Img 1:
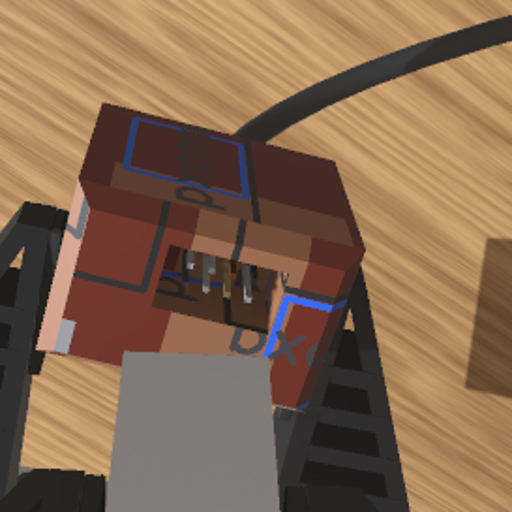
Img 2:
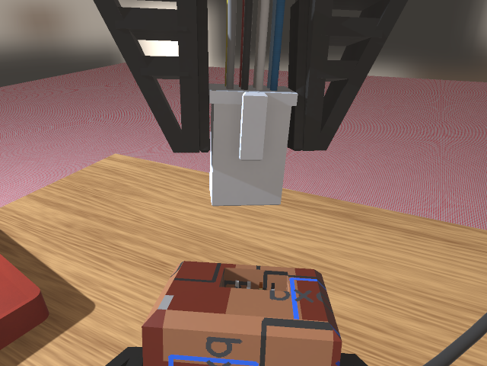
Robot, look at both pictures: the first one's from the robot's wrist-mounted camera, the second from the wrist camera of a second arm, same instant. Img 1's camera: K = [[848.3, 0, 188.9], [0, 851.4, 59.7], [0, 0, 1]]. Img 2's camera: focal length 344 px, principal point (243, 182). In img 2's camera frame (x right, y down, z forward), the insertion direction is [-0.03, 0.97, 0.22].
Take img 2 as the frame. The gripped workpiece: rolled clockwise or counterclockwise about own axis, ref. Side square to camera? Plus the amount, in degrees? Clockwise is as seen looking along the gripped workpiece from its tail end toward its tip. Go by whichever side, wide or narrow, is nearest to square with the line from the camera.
Counterclockwise, 10°
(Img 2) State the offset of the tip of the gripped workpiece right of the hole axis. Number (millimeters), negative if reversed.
-3
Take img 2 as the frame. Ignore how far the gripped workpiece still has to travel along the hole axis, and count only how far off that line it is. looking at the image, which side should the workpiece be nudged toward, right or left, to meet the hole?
right
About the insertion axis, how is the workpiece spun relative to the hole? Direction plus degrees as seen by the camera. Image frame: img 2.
CCW 13°
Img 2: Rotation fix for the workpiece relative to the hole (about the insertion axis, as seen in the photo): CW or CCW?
CW
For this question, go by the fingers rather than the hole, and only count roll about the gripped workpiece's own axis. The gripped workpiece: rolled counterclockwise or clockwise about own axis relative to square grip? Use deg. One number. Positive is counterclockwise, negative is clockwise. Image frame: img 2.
0
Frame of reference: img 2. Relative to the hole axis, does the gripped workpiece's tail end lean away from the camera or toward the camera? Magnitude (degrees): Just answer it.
Toward, 11°
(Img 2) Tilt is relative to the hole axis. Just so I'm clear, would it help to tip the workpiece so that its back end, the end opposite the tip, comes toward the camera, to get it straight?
No
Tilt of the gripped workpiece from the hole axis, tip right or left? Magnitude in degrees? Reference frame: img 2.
Left, 2°
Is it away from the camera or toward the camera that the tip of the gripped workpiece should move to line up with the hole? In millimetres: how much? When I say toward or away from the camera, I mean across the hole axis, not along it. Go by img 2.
Toward, 1 mm
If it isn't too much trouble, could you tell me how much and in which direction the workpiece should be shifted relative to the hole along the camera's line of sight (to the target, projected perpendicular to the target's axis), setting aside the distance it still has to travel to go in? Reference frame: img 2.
1 mm toward the camera
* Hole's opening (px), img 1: (219, 290)
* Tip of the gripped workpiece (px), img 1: (194, 380)
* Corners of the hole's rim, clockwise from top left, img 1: (169, 244), (289, 273), (268, 334), (151, 306)
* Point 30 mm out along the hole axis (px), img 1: (227, 508)
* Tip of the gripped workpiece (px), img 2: (243, 197)
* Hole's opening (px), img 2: (255, 278)
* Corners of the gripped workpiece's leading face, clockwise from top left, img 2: (209, 189), (271, 189), (280, 205), (211, 206)
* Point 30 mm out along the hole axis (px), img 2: (261, 130)
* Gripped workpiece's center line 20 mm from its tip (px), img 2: (250, 93)
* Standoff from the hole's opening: 17 mm
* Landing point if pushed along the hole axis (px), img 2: (241, 276)
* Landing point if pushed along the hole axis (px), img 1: (196, 278)
